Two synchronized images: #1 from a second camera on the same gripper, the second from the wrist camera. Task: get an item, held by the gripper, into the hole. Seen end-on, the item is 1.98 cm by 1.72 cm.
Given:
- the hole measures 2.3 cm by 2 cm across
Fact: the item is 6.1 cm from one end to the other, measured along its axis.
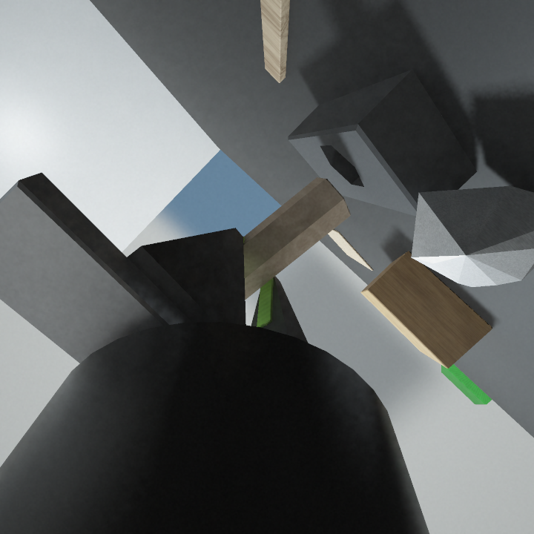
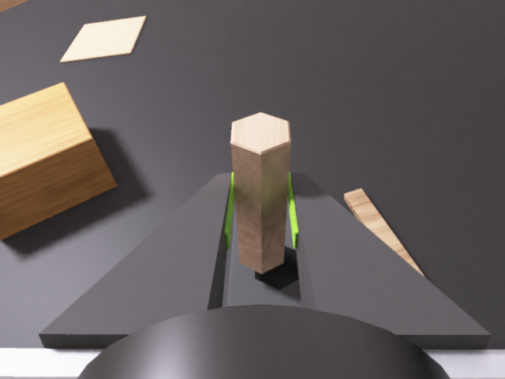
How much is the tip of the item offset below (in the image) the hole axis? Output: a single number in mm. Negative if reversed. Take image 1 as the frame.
+5.9
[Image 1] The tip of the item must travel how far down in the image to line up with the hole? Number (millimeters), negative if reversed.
-5.9
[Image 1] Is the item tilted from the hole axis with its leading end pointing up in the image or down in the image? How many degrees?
6° down
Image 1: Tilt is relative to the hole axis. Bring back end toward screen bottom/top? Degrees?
Toward screen bottom, 6°
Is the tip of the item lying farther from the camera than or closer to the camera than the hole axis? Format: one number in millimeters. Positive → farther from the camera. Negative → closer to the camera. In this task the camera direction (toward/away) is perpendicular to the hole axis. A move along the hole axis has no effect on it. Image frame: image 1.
+2.2
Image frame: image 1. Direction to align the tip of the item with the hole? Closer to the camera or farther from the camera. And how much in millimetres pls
2.2 mm closer
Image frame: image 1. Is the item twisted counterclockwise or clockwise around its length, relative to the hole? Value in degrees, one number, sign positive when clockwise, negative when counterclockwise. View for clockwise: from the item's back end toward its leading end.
-1
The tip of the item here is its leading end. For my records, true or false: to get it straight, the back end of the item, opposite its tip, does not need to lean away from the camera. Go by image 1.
False
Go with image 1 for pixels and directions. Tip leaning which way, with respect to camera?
Away from the camera.
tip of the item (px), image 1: [334, 195]
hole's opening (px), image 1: [341, 166]
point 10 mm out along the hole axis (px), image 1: [322, 185]
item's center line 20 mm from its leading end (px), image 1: [293, 228]
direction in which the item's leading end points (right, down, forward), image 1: [0.78, -0.63, -0.04]
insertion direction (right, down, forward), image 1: [0.71, -0.70, -0.08]
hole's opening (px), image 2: [278, 265]
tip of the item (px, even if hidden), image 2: [261, 253]
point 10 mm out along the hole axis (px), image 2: [276, 251]
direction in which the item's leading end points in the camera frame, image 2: [0.02, 0.70, 0.72]
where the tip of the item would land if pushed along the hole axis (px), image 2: [263, 265]
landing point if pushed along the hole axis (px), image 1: [351, 178]
